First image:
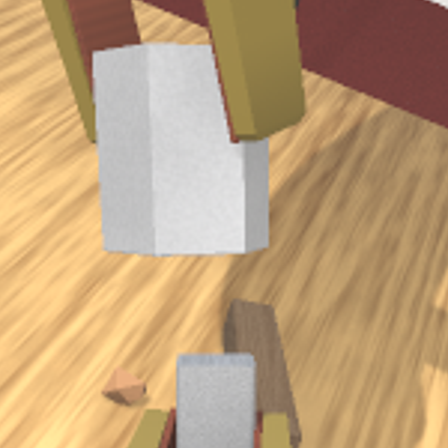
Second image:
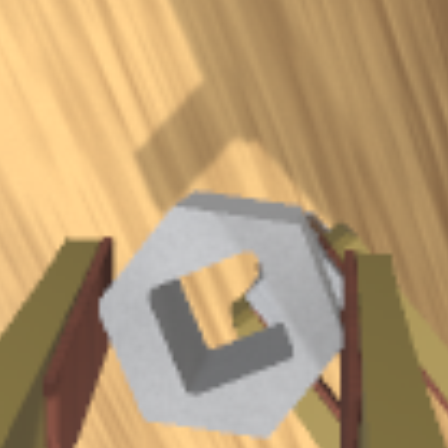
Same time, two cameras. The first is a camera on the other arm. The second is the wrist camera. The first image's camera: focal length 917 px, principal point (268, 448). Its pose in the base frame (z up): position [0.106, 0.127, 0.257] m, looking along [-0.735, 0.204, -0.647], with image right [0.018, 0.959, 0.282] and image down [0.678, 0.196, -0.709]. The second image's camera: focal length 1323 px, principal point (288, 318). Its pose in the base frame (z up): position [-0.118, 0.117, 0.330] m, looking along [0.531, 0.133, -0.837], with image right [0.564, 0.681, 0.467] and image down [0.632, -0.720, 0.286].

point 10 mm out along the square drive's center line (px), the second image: (303, 307)
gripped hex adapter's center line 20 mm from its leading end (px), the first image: (184, 123)
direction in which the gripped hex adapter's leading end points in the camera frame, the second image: [0.01, -0.15, 0.99]
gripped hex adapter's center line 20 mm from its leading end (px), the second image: (226, 310)
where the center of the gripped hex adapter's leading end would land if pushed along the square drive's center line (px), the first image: (187, 351)
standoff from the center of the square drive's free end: 17 mm
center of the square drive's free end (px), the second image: (304, 300)
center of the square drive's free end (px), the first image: (215, 359)
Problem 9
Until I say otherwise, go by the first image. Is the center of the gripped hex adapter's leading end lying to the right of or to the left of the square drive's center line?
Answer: left
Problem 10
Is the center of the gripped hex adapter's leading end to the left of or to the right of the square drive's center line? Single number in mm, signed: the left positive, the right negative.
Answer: 5
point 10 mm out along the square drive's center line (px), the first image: (216, 298)
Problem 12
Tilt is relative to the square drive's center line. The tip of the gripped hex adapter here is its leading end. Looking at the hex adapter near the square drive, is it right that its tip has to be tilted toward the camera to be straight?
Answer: Yes
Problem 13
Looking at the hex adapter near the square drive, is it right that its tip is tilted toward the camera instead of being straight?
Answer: No
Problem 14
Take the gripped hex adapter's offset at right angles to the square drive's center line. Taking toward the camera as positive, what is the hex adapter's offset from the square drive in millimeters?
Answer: -8 mm
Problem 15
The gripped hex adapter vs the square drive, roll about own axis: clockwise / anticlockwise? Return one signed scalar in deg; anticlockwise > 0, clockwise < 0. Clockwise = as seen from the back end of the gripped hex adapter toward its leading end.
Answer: -19
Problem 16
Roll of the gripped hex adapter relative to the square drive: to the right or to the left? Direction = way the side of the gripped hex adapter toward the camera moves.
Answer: left
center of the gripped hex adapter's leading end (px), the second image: (235, 288)
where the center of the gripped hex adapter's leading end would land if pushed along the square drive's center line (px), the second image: (242, 278)
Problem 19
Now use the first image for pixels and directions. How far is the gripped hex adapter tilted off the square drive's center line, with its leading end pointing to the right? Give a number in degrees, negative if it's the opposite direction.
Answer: 2
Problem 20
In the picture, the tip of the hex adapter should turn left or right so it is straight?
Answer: left
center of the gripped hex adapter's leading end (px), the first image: (188, 249)
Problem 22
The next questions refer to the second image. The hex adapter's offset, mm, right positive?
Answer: -9 mm
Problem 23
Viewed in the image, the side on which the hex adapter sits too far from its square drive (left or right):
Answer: Left
